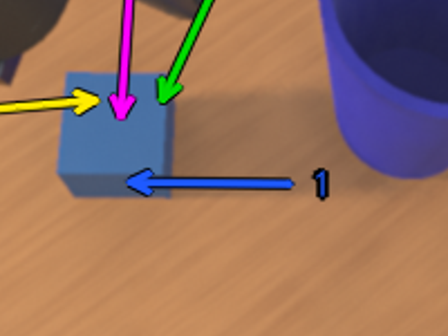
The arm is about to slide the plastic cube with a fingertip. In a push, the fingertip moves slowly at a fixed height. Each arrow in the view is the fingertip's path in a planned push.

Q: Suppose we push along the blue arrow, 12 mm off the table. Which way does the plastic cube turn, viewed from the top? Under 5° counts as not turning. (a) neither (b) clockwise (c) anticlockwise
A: b
